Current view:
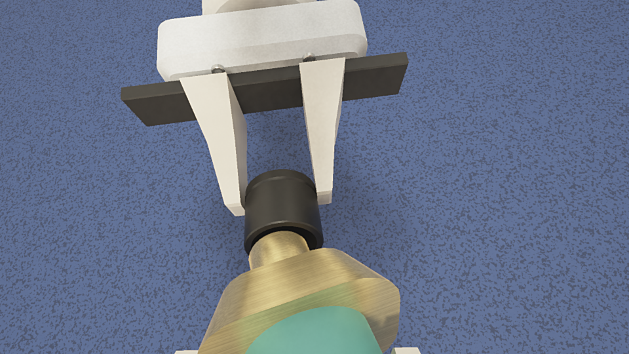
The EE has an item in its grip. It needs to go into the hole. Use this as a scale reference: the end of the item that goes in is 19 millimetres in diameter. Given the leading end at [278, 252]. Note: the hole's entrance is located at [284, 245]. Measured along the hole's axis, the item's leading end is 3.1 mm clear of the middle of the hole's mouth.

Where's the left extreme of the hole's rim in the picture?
[251, 248]
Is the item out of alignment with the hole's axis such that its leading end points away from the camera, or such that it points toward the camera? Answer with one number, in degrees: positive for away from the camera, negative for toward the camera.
10
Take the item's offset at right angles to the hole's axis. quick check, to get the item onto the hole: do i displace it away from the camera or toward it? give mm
away from the camera, 1.4 mm
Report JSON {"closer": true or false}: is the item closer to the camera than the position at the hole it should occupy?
{"closer": true}
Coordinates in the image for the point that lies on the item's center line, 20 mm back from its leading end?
[294, 304]
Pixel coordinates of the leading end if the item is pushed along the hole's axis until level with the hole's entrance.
[277, 244]
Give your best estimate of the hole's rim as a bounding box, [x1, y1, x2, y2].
[251, 226, 316, 263]
